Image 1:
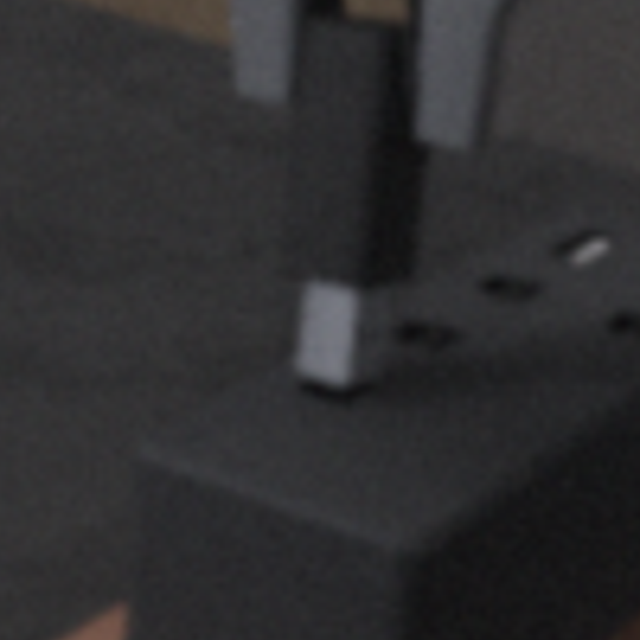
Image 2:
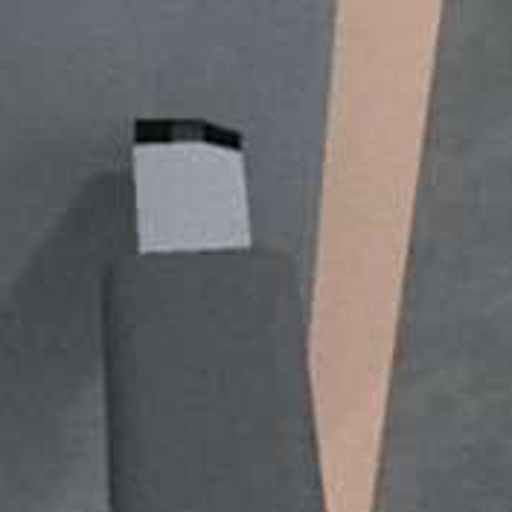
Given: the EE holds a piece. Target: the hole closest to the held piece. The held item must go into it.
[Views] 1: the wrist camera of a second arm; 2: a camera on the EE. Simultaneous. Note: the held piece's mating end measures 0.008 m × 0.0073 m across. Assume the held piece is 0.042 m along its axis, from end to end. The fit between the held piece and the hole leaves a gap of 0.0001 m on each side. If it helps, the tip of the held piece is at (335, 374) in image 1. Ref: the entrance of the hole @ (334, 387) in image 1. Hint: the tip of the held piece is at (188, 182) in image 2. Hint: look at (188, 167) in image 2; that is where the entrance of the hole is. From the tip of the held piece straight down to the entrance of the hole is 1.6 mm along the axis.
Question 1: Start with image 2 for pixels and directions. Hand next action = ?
Tilt the piece's tail end 3 degrees left and 9 degrees to the near side, pivoting on its leading end. Then slide it straight in.
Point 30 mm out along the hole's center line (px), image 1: (354, 145)
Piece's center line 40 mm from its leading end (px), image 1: (372, 38)
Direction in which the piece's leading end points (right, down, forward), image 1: [-0.10, 0.99, 0.11]
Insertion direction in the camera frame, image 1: [-0.05, 0.96, 0.26]
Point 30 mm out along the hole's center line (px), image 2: (190, 481)
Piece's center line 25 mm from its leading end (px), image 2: (211, 478)
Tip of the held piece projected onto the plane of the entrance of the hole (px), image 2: (188, 168)
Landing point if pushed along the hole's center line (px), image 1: (334, 387)
